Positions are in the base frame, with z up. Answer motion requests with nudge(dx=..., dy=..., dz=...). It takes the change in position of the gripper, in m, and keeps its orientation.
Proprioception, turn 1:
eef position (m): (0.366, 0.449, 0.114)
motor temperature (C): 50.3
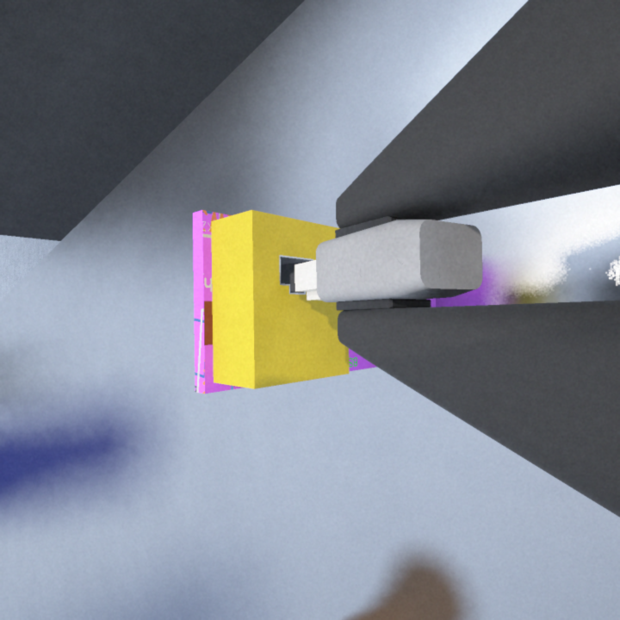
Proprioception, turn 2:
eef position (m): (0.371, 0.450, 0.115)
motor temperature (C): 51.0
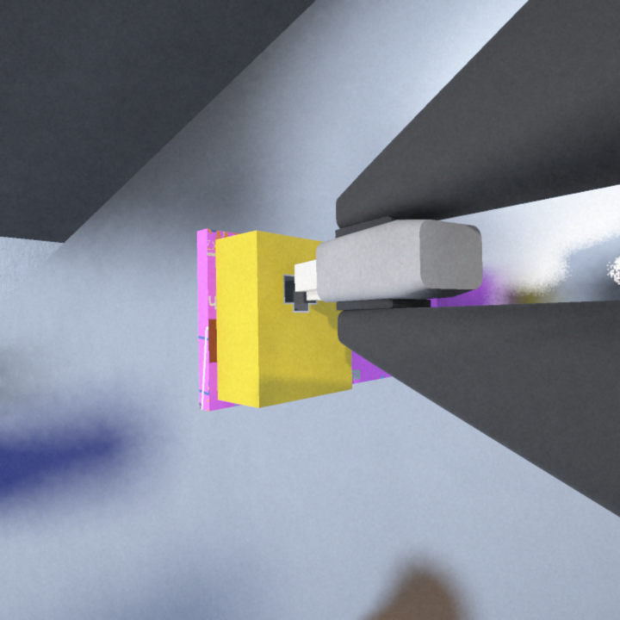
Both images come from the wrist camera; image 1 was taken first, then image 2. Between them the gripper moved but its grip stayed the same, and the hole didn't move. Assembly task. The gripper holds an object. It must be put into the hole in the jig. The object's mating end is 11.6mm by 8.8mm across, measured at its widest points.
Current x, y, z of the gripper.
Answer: (0.371, 0.450, 0.115)
